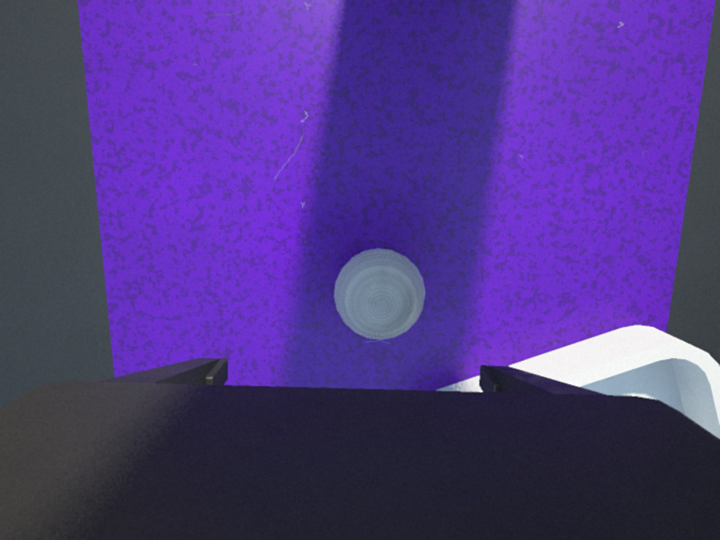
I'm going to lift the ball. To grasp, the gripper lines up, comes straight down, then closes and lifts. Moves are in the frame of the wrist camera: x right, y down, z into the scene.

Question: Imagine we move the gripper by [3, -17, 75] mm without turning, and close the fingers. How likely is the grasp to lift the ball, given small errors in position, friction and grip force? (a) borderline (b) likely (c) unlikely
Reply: b

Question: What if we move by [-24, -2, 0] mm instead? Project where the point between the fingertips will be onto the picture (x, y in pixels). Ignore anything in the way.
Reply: [285, 366]

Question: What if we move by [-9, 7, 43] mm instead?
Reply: [336, 363]
